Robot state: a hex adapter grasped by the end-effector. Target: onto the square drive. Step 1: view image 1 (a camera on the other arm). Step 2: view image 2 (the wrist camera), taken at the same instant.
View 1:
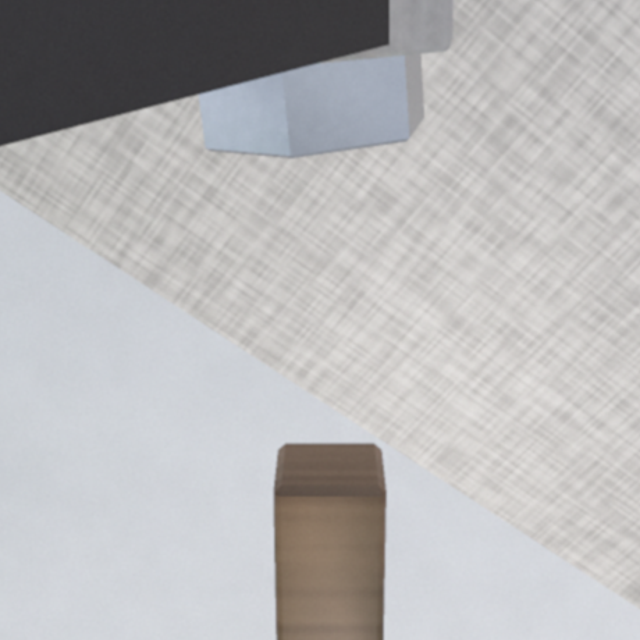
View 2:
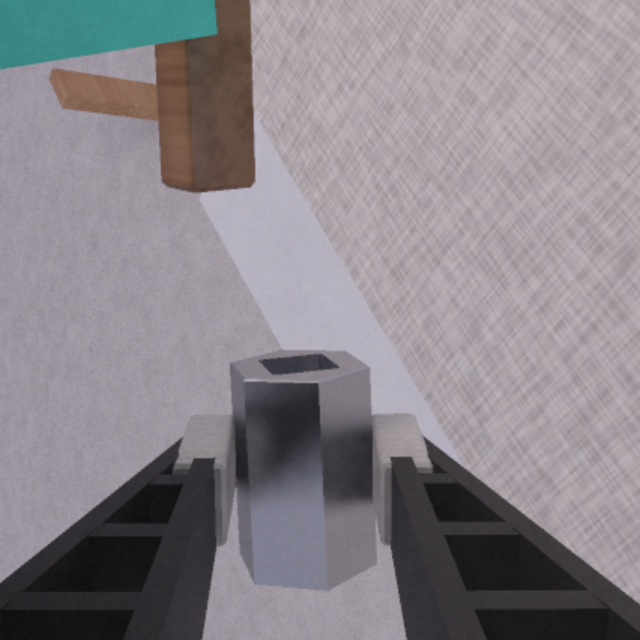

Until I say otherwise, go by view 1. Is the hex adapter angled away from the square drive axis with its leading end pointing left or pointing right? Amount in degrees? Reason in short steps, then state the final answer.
Leading end at (318, 135)
10 mm back along its center line: (308, 21)
If it were straight, that would be at (318, 21)
The difference has a component of 9.9 px left
At about 11.41 px/mm, that's 9.9 / 11.41 = 0.9 mm
Its tail end leans asin(0.9 / 10) = 5° that way, so its leading end points right
So: right, 5 deg
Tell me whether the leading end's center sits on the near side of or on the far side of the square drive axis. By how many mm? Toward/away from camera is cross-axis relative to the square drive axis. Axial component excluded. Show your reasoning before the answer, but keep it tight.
View 1: leading end at (318, 135), square drive at (329, 463)
View 2: leading end at (298, 363), square drive at (208, 187)
Let g be the gap along the axis, d the offset away from view 1's camera, and s the offset to the right in view 1
s ≈ -1.0 mm
In view 1 it looks 29.4 mm out along the axis: 0.9 g + 0.44 d = 29.4
In view 2 it looks 11.8 mm across the axis (right is positive): 0.89 d - 0.45 s = 11.8
Solving: g = 26.4 mm, d = 12.8 mm
So: far side, 12.8 mm
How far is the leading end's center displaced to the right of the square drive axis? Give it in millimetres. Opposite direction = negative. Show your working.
Leading end at (318, 135), square drive at (329, 463)
Gap along the axis ≈ 26.5 mm
Pushed straight on, it lands at (319, 405)
Its miss has a component of 10.3 px left
Scale that way ≈ 10.75 px/mm
Offset = 10.3 / 10.75 = 1.0 mm
So: -1.0
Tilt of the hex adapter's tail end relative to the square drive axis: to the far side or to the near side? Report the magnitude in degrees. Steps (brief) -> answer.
If it were straight, the hex adapter would be seen about 82° from end-on
It's seen about 80° from end-on
Its tail end leans 82 - 80 = 2° to the near side, so its leading end points to the far side
So: near side, 2 deg
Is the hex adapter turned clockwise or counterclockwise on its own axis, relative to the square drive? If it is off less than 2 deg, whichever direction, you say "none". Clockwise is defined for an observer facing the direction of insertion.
counterclockwise
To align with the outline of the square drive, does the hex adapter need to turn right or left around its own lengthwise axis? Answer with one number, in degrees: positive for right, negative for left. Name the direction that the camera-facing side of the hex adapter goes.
-18
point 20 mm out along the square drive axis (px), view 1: (329, 239)
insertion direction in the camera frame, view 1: [0.00, 0.95, 0.31]
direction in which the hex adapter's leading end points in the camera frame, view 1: [0.09, 0.94, 0.34]
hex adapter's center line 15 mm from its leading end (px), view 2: (302, 464)
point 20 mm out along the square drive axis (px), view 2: (214, 333)
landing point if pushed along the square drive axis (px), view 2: (294, 179)
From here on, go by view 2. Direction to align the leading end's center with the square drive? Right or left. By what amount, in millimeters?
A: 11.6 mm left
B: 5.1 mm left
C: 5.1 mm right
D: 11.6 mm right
A
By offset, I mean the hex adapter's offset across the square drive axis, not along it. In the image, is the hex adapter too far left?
No
